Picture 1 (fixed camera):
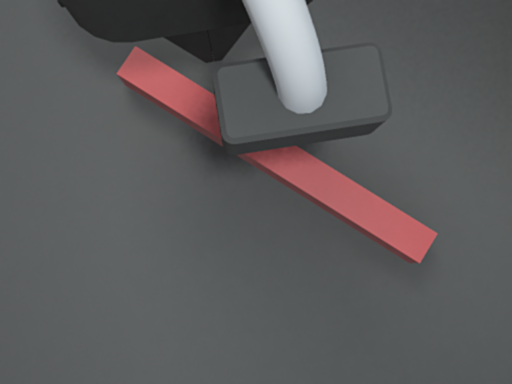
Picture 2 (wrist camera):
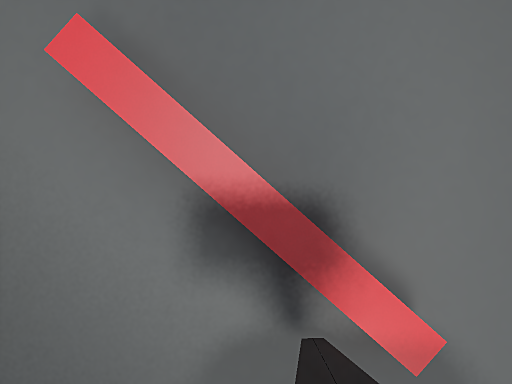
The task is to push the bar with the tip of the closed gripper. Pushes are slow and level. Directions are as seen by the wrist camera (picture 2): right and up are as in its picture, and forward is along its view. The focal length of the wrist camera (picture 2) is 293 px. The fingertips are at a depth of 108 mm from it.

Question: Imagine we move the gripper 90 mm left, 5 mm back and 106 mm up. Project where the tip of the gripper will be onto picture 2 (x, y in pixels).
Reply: (57, 63)

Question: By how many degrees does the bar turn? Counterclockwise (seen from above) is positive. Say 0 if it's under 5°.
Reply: 0
